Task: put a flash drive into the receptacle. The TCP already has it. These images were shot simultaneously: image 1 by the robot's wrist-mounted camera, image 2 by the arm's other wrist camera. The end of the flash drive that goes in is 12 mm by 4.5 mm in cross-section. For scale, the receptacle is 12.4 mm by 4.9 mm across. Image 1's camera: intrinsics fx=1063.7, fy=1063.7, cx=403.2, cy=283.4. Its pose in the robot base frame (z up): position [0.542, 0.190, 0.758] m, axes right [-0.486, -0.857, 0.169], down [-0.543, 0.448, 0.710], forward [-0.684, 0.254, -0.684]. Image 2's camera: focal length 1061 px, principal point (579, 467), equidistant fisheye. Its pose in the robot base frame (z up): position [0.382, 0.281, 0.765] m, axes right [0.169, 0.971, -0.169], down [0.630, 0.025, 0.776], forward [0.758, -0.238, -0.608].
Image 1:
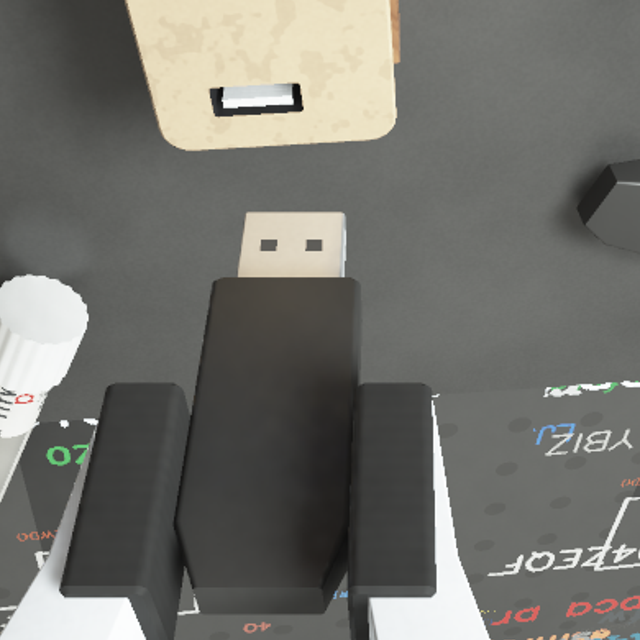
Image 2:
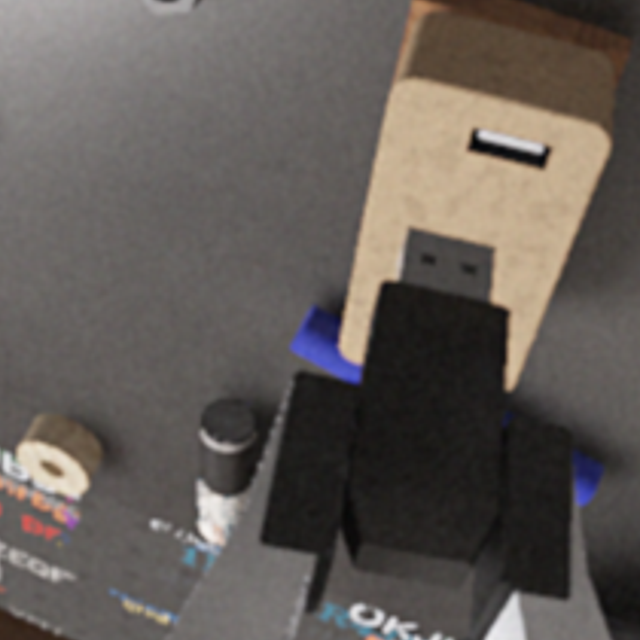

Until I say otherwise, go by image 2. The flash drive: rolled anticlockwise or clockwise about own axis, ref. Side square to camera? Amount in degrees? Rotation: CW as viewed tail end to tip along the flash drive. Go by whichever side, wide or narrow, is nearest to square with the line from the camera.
clockwise, 9 degrees
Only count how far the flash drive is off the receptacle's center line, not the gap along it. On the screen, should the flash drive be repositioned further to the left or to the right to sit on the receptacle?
It should be repositioned further to the right.
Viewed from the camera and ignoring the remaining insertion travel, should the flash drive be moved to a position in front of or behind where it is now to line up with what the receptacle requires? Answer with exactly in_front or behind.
behind
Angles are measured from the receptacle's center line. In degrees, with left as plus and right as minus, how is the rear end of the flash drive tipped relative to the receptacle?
-2°
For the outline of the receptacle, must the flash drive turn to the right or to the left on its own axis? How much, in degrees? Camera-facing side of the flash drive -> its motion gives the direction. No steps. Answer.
left, 3 degrees
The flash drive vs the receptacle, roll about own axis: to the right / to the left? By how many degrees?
right, 3 degrees
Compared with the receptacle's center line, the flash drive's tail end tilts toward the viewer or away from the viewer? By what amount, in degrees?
toward, 1 degree
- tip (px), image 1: (296, 224)
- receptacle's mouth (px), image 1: (256, 100)
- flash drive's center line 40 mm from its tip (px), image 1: (268, 517)
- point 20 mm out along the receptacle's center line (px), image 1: (247, 197)
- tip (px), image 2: (448, 247)
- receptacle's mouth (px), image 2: (509, 149)
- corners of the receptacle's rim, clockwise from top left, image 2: (472, 126), (554, 146), (545, 171), (465, 151)
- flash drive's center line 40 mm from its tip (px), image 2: (418, 498)
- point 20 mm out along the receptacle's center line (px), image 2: (495, 237)
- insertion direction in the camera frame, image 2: [0.04, -0.81, 0.59]
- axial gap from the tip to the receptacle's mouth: 25 mm
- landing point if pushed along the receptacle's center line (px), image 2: (470, 135)
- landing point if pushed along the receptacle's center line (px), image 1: (301, 101)
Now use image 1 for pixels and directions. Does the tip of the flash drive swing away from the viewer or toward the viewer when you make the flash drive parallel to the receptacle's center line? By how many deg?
away, 2 degrees
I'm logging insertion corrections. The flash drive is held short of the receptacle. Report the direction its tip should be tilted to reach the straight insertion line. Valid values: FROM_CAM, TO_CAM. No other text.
FROM_CAM
